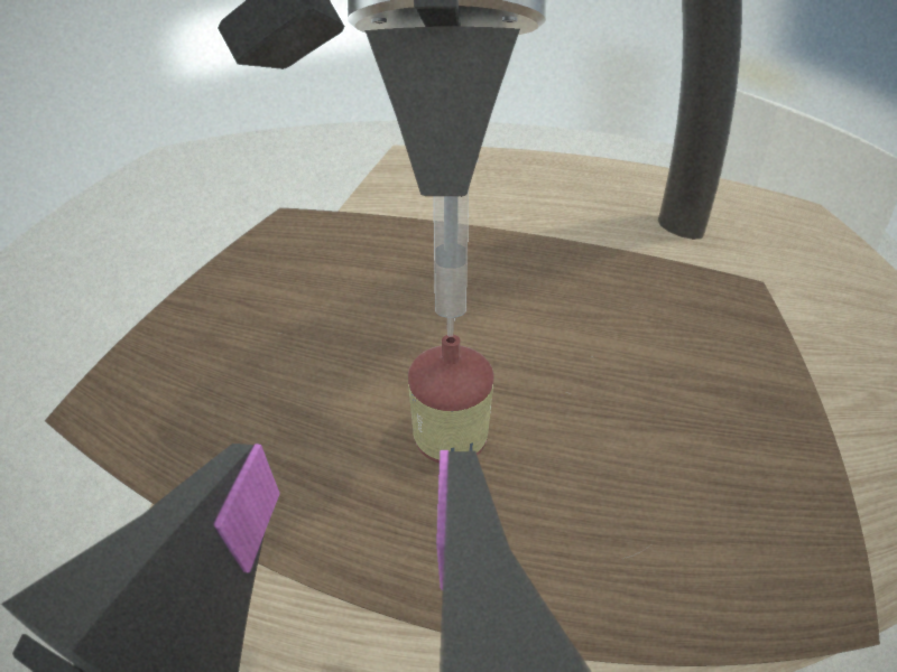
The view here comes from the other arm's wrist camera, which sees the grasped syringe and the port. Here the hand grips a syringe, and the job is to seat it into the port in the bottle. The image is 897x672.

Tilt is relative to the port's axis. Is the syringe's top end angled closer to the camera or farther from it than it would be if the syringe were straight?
It's angled farther from the camera.

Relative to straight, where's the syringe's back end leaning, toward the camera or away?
It's leaning away from the camera.

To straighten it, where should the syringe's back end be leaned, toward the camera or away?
It should be leaned toward the camera.

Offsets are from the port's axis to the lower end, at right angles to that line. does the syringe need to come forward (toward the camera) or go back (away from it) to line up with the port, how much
back, 2 mm

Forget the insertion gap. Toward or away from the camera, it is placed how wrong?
Too much toward the camera

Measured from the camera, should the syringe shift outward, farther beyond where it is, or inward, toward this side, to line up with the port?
Outward
